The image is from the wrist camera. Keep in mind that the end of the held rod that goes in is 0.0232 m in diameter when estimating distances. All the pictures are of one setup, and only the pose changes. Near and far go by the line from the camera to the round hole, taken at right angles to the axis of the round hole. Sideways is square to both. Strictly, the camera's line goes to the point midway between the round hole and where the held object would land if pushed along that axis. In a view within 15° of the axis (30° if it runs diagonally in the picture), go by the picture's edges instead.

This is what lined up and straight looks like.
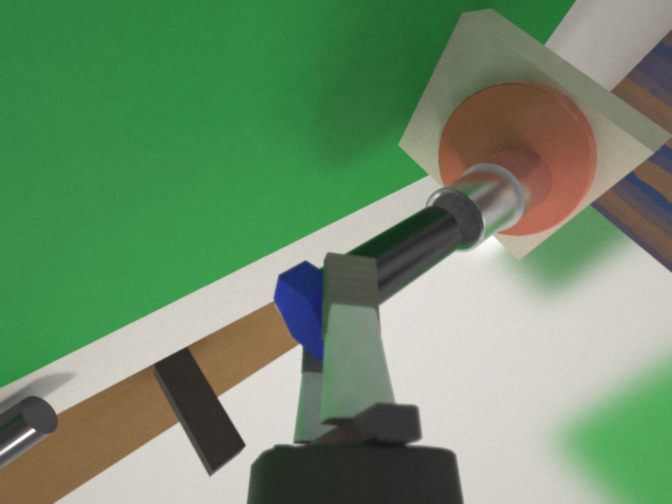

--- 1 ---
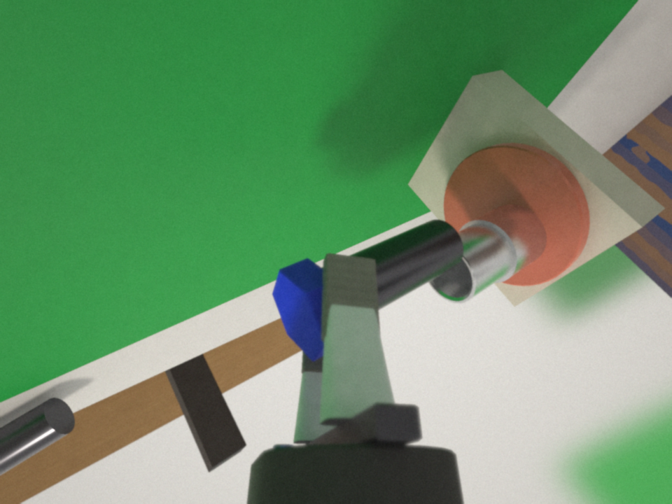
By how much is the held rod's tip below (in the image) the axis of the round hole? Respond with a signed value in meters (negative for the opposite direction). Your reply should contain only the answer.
-0.0132
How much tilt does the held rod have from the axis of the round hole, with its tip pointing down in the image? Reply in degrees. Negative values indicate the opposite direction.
1
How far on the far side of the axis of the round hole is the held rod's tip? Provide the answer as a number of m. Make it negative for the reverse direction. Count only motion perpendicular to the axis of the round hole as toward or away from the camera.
-0.0158

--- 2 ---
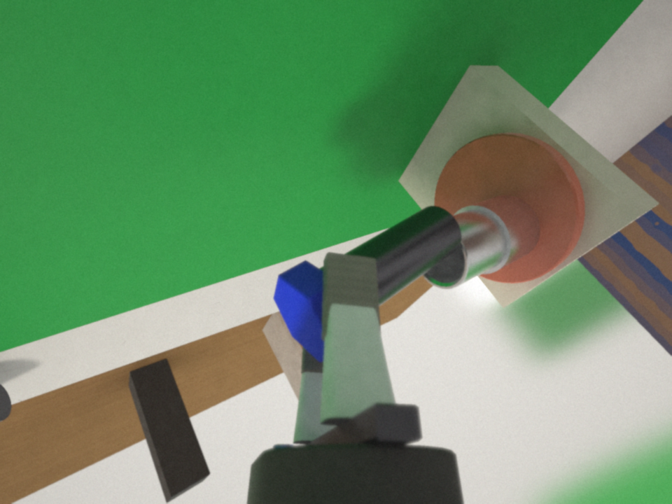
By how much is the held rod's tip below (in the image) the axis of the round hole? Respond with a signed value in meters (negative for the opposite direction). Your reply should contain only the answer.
-0.0109
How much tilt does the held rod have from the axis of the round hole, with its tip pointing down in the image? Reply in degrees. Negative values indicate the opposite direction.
-9
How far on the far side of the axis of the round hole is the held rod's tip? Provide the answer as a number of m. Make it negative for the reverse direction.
-0.0080

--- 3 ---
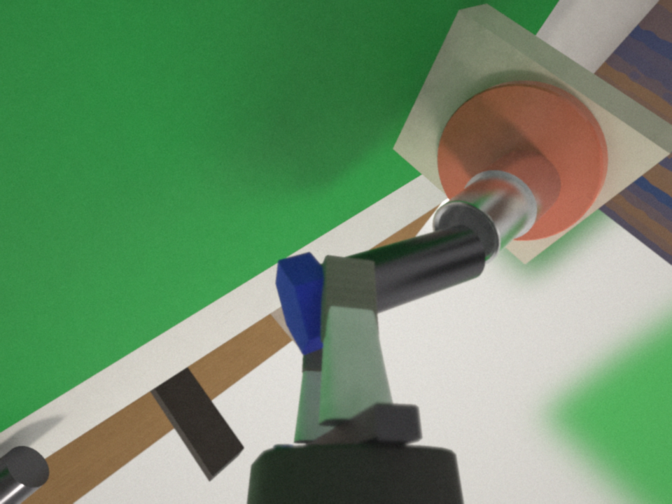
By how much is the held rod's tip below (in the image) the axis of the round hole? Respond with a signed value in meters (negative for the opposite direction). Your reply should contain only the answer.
0.0052
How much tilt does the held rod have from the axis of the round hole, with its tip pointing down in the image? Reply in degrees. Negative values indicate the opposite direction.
19
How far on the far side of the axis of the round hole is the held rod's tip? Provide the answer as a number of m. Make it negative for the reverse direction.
-0.0006

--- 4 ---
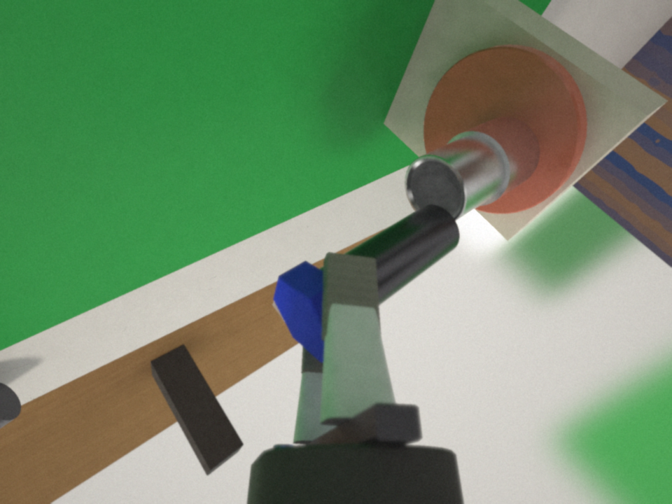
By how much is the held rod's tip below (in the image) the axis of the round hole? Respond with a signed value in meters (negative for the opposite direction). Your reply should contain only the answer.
0.0146
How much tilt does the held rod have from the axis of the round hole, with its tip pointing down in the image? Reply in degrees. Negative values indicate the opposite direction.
-1
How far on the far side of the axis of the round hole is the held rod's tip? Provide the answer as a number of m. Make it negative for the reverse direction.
0.0077
